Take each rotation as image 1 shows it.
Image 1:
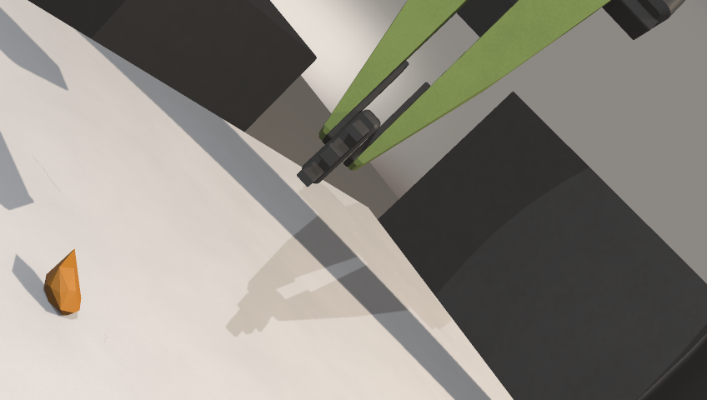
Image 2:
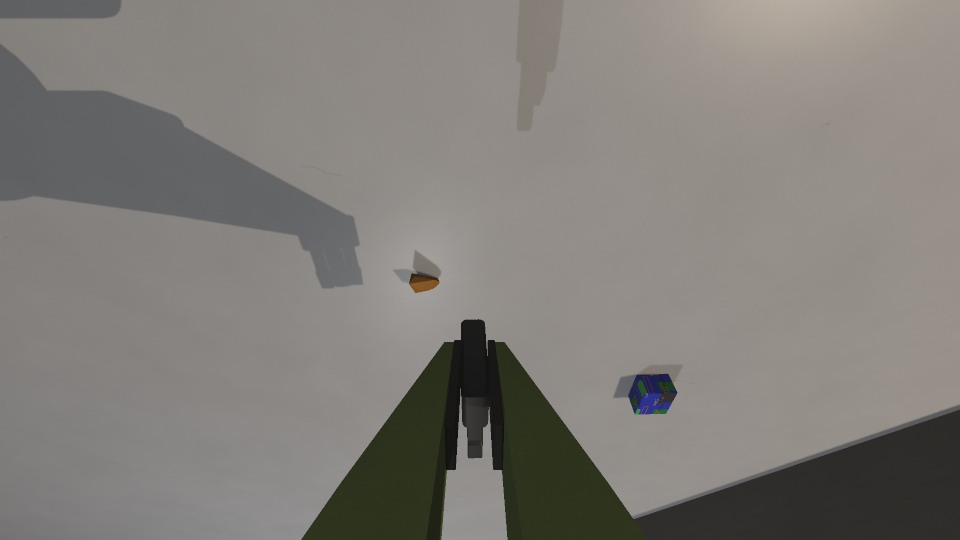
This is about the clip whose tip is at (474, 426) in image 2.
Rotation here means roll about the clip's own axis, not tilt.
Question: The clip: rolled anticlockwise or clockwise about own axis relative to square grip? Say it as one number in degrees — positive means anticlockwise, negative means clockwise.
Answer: -2
